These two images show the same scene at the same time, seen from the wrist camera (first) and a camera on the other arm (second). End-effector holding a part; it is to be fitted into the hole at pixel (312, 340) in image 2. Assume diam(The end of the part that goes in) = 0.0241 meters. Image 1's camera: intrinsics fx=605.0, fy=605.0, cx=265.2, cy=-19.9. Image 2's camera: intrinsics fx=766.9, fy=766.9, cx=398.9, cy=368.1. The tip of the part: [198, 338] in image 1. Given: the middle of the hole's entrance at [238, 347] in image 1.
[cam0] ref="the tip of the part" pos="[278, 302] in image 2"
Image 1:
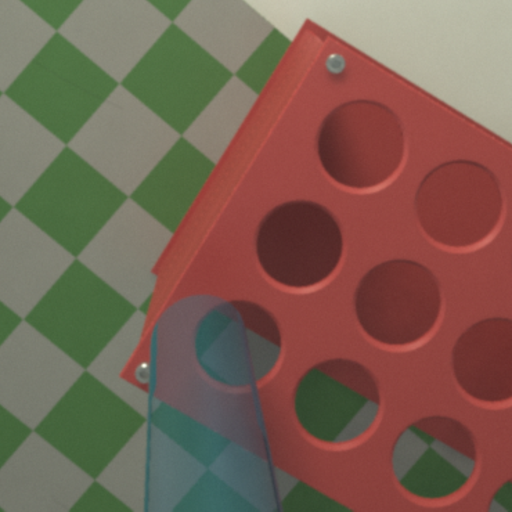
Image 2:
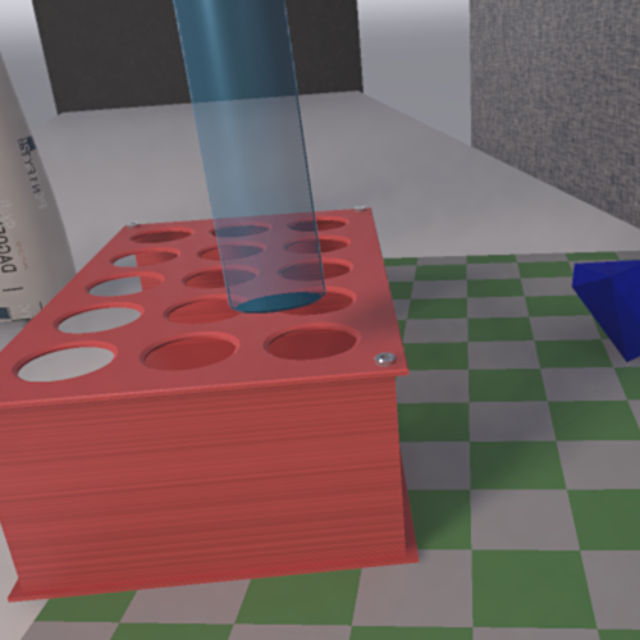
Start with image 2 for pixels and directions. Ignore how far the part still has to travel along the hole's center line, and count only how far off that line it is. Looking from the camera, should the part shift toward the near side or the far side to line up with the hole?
Far side
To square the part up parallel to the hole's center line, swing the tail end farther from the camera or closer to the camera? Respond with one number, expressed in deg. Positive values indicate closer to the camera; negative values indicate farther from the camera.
7
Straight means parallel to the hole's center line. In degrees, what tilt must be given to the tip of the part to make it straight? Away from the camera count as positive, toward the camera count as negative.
+7°
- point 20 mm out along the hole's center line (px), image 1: [237, 397]
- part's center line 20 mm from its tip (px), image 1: [203, 395]
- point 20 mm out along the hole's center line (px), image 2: [304, 270]
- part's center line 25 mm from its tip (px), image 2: [262, 200]
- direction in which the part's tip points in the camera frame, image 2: [0.11, 0.95, 0.31]
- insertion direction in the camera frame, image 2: [0.05, 0.91, 0.42]
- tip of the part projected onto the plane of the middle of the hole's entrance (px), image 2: [286, 364]
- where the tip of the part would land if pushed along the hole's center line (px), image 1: [203, 300]
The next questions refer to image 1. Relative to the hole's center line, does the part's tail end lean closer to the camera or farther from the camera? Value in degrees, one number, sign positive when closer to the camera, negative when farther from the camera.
-1
